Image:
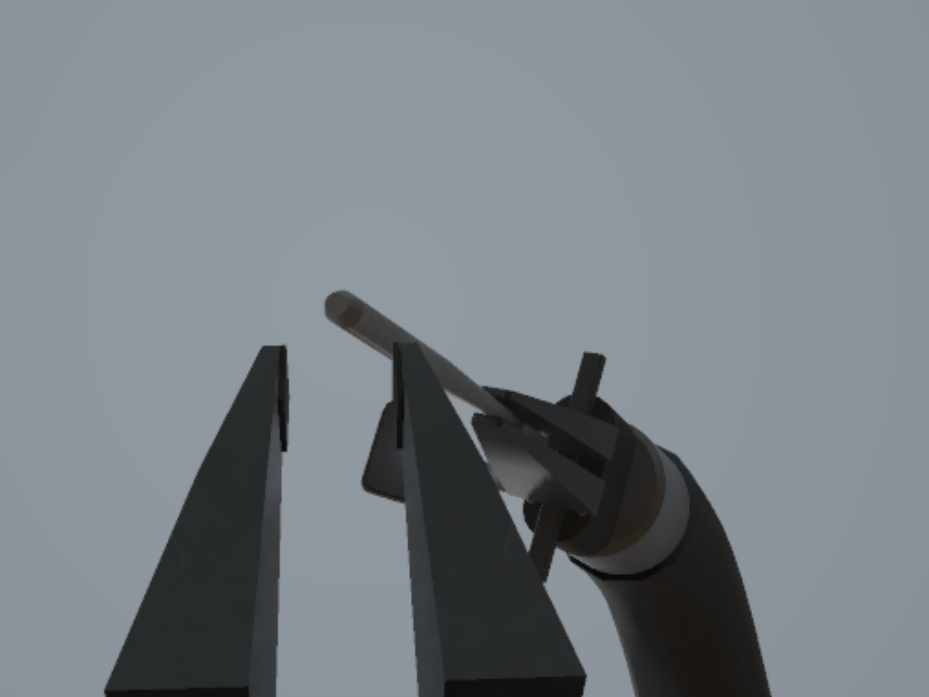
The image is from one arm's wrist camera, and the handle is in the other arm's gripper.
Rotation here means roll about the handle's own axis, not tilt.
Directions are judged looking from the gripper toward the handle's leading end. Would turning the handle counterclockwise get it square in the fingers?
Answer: no

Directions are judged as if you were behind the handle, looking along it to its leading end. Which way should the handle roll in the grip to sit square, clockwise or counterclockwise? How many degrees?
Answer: 20° clockwise

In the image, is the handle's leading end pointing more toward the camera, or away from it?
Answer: toward

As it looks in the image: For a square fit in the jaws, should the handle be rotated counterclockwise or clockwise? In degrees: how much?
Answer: 20° counterclockwise

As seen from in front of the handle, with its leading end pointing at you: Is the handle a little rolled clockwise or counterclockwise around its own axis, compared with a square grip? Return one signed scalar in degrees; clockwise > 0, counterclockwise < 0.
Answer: 20
